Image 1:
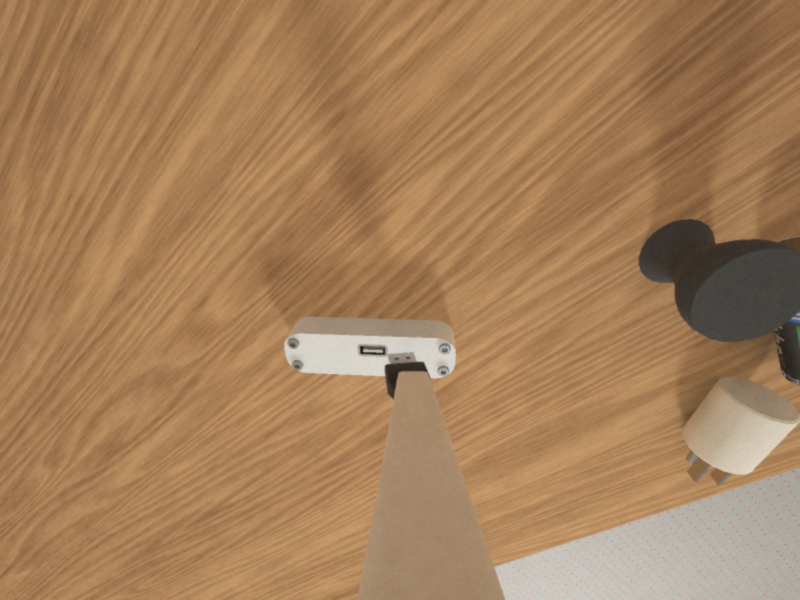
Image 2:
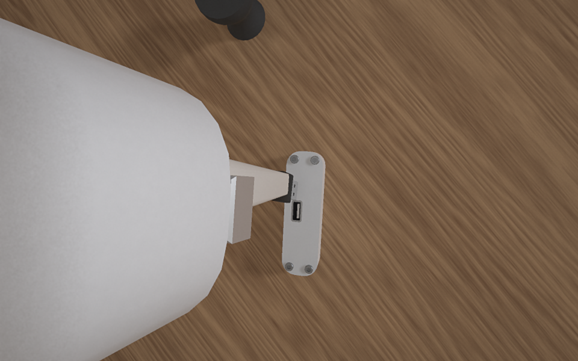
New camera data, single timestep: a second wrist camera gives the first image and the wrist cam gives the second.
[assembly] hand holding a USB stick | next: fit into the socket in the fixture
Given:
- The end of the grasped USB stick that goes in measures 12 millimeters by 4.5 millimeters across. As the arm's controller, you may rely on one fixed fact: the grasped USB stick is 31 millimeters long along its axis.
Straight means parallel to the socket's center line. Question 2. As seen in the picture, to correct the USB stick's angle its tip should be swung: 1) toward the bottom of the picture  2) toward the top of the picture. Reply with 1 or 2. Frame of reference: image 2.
2

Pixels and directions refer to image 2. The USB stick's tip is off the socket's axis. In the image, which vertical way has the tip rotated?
Down

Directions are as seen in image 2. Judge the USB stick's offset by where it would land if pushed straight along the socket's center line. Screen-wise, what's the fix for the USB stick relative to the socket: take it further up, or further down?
Take it further down on the screen.

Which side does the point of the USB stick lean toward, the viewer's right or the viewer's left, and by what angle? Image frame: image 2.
The viewer's right, 10.6°

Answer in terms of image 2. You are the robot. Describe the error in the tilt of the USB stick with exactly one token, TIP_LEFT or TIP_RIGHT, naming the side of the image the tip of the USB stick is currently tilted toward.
TIP_RIGHT

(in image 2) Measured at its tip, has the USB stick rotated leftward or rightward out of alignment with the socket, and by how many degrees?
Rightward, 10.6°
